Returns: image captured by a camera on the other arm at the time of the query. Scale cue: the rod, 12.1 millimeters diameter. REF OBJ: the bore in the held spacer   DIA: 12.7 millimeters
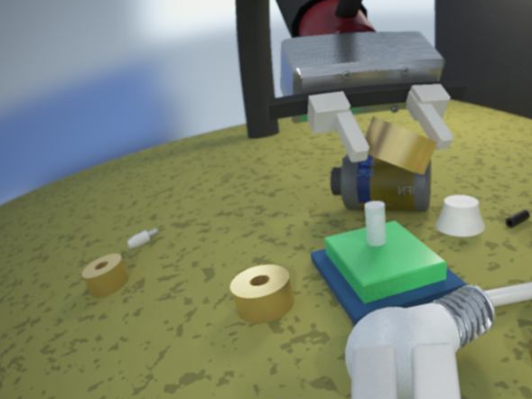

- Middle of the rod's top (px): [374, 204]
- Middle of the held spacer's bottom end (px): [391, 161]
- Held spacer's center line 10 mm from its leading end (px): [399, 143]
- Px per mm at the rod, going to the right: 1.6
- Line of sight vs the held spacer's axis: 86 degrees
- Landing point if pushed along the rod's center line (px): [393, 222]
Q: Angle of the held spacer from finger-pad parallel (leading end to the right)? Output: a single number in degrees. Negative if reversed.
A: -27
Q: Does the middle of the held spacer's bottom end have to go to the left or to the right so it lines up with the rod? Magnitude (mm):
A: 10.6 mm left
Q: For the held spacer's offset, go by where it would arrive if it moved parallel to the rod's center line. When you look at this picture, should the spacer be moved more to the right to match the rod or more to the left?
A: left
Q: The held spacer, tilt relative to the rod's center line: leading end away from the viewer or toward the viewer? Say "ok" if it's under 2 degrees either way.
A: Toward
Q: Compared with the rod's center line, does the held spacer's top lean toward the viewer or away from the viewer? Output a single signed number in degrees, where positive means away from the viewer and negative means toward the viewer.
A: 11
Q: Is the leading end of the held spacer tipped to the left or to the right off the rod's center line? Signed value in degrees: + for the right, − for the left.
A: -25
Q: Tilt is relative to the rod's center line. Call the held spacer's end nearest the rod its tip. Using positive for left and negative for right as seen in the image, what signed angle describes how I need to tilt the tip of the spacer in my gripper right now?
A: -25°
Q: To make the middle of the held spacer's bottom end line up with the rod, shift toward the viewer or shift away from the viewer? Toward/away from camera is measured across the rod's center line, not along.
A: Away
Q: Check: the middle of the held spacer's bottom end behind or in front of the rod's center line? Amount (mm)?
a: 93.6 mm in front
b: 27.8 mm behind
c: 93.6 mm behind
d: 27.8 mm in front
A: d
